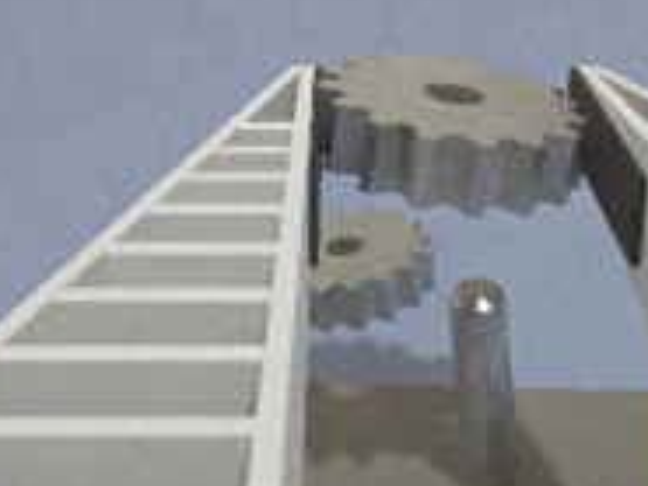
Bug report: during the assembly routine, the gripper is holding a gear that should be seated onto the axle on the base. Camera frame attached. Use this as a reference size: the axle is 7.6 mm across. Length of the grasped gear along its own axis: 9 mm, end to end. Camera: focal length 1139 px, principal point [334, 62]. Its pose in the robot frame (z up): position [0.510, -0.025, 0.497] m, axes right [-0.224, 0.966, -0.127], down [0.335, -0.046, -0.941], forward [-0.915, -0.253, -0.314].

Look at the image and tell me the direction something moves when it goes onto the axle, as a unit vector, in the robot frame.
[0.00, 0.00, -1.00]
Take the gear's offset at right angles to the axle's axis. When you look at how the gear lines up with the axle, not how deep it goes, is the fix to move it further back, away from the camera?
Yes
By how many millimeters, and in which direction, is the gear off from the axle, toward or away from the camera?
2 mm toward the camera
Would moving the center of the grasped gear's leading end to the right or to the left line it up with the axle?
right
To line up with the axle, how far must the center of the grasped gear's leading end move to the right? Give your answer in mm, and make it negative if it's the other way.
2
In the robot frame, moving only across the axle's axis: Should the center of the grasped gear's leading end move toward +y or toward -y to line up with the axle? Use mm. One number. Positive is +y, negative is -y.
2
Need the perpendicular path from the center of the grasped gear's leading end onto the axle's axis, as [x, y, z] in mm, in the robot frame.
[-2.0, 2.0, 0.0]
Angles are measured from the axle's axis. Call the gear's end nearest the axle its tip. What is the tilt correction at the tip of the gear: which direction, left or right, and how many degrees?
Right, 14°
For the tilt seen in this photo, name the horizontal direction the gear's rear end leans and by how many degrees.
Right, 14°
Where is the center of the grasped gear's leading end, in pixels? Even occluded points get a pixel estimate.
[444, 158]
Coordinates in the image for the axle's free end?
[475, 287]
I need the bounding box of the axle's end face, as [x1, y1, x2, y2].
[455, 277, 495, 298]
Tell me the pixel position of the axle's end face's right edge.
[495, 286]
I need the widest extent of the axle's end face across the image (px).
40 px
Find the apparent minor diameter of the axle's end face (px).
20 px
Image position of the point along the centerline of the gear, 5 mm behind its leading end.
[450, 120]
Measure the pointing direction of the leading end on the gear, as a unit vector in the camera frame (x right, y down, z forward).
[-0.12, 0.95, 0.30]
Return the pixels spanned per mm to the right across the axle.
7.7
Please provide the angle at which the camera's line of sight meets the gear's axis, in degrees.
69 degrees
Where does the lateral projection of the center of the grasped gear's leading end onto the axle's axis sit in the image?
[461, 151]
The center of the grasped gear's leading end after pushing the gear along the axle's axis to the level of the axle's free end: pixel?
[458, 295]
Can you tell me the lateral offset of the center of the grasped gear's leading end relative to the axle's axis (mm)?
3 mm
